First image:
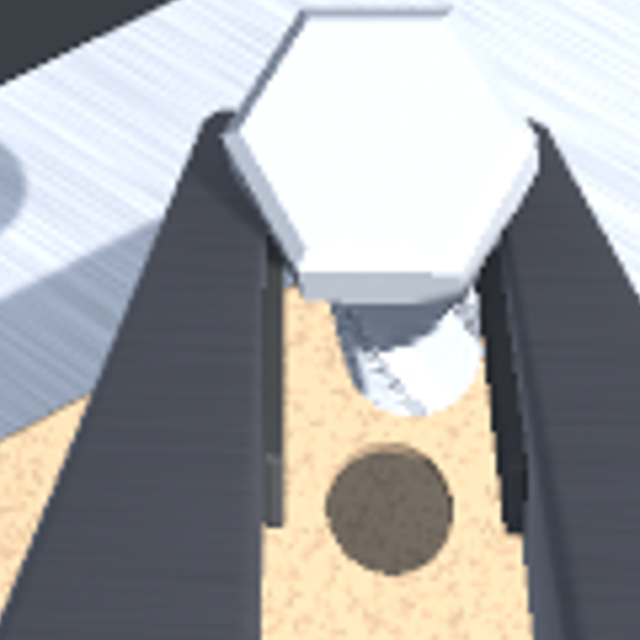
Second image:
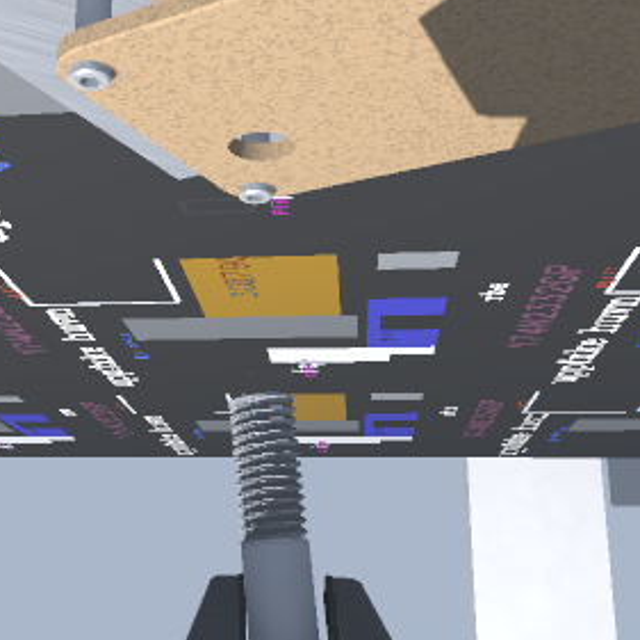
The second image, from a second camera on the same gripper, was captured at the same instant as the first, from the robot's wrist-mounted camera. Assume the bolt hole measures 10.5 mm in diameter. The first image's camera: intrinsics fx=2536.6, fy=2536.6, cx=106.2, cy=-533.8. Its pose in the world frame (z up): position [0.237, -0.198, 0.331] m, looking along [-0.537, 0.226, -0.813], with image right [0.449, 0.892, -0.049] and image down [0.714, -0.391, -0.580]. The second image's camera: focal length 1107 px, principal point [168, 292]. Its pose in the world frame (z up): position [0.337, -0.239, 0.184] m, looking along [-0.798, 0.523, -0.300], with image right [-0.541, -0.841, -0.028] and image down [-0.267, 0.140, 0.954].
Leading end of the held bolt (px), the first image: [411, 346]
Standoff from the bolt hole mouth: 40 mm
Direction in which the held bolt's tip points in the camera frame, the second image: [-0.07, -0.95, 0.31]
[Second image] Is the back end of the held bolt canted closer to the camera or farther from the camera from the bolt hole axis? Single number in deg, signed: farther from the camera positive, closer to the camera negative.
0
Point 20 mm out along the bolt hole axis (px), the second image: [261, 267]
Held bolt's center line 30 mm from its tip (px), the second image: [281, 611]
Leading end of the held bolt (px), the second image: [261, 399]
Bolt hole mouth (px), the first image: [389, 507]
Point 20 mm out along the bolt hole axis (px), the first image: [400, 442]
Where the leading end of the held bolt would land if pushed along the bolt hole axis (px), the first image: [388, 489]
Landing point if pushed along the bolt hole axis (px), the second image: [261, 150]
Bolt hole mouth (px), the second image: [261, 146]
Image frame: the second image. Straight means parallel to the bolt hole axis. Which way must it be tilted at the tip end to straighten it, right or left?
right
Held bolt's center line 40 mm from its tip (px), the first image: [378, 142]
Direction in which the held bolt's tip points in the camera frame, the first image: [0.14, 0.57, 0.81]
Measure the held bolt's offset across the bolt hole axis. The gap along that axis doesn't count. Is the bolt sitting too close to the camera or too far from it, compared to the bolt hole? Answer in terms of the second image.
Too far
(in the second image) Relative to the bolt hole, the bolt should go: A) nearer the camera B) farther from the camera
A
